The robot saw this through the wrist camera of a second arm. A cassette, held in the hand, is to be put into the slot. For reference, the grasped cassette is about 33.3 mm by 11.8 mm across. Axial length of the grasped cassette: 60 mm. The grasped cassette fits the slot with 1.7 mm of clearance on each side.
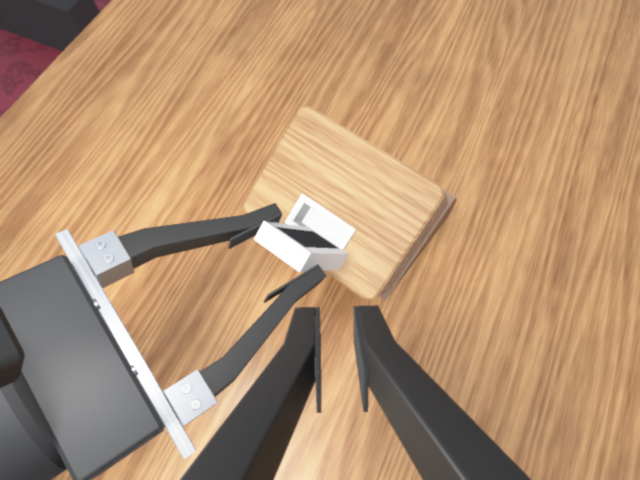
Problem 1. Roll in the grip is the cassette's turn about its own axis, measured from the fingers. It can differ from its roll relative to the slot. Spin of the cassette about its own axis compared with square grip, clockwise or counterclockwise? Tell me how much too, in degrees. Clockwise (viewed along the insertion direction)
counterclockwise, 22°
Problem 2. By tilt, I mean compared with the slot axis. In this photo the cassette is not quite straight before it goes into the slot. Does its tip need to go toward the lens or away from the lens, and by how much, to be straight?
Away from the lens, 5°
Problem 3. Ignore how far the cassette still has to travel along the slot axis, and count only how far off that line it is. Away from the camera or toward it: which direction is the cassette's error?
Toward the camera.
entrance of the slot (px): [318, 225]
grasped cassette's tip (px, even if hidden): [324, 247]
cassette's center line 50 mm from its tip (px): [289, 246]
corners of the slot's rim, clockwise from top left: [303, 201], [346, 231], [334, 250], [291, 220]
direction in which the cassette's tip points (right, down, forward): [0.40, 0.03, 0.91]
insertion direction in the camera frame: [0.33, 0.01, 0.94]
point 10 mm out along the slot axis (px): [313, 225]
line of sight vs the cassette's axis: 23°
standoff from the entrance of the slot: 3 mm
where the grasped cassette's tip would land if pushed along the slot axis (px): [326, 247]
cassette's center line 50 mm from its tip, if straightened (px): [296, 248]
